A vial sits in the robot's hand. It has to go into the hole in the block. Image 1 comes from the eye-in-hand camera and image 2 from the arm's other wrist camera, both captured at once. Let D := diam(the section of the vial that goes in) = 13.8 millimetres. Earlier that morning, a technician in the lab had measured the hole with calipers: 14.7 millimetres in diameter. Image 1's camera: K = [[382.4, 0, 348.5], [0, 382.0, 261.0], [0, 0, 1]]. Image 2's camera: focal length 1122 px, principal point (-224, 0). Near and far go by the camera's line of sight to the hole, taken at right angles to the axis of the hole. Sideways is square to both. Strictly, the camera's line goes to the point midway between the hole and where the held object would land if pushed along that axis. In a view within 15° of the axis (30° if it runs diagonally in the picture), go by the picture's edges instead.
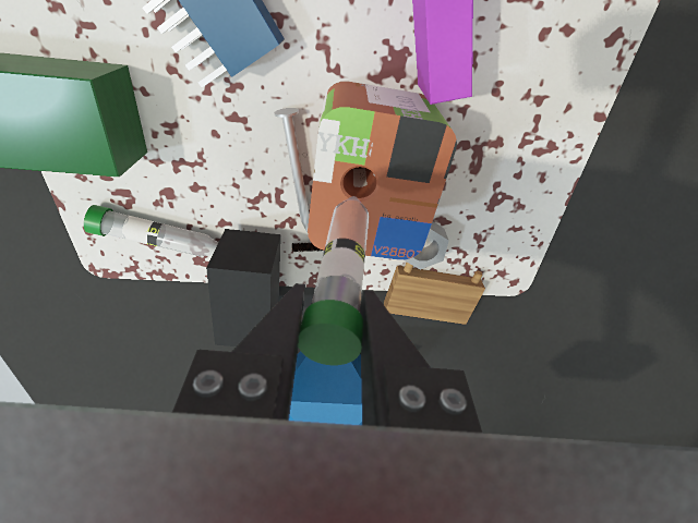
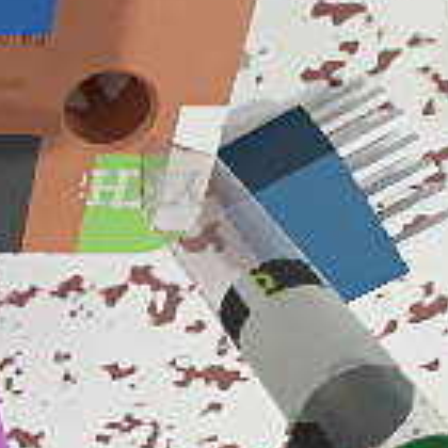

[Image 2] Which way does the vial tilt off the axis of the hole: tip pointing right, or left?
Left
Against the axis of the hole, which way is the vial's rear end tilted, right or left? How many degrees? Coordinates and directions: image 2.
6.0 deg right
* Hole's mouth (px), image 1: (359, 184)
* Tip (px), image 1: (353, 200)
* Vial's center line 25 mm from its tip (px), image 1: (347, 234)
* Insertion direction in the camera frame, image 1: [-0.01, -0.60, 0.80]
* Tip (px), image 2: (149, 145)
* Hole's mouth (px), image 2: (108, 111)
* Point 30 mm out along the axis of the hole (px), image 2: (169, 228)
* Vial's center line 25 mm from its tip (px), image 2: (226, 244)
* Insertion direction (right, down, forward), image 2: [-0.03, -0.47, 0.88]
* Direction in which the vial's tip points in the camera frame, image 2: [-0.12, -0.42, 0.90]
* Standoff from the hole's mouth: 12 mm
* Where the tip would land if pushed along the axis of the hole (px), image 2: (126, 103)
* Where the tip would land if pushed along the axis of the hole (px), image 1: (353, 187)
